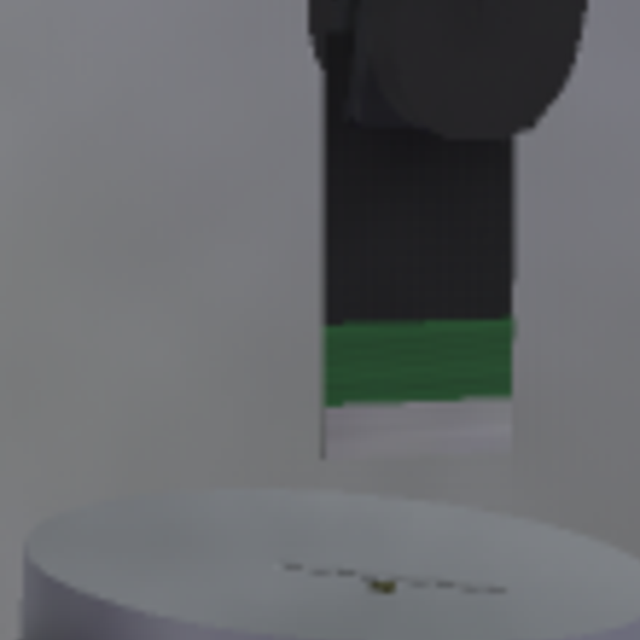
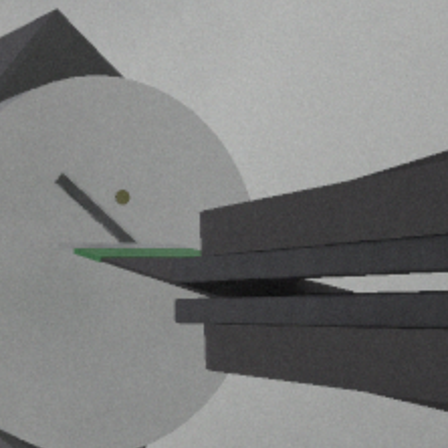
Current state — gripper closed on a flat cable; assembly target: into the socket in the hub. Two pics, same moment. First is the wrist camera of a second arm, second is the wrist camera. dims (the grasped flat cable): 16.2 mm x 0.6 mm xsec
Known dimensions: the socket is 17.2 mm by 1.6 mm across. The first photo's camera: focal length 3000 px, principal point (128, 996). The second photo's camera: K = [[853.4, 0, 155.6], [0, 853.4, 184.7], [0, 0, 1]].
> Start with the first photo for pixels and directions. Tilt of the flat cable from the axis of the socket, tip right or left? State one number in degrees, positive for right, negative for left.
5

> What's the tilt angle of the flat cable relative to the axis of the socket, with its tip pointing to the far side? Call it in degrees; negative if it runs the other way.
-7

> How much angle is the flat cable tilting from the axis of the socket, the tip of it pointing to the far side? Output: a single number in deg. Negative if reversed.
-7

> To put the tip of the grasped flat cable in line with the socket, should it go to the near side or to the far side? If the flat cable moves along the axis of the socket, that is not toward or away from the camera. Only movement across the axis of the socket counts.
Near side

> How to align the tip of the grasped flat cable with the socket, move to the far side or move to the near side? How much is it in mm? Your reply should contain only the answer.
Near side, 5 mm

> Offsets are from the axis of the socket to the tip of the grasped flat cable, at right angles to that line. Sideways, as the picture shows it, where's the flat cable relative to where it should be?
Too far right

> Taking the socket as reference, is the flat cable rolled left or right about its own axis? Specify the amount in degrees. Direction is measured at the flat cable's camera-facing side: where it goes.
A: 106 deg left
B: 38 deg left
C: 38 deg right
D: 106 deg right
C
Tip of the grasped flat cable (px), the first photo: (418, 454)
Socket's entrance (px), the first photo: (391, 577)
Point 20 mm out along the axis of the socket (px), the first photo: (416, 312)
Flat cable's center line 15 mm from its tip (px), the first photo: (420, 253)
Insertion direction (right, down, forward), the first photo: [-0.06, 0.93, 0.37]
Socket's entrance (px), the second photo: (106, 219)
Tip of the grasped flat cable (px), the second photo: (117, 245)
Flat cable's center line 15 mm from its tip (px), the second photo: (189, 266)
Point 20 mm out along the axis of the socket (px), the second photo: (193, 216)
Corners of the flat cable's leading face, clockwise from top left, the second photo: (58, 242), (171, 243), (171, 248), (57, 248)
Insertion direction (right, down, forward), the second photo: [-0.54, 0.05, 0.84]
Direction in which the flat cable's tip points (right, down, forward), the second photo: [-0.55, -0.09, 0.83]
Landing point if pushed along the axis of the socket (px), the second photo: (83, 245)
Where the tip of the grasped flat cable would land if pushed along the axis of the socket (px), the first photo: (408, 565)
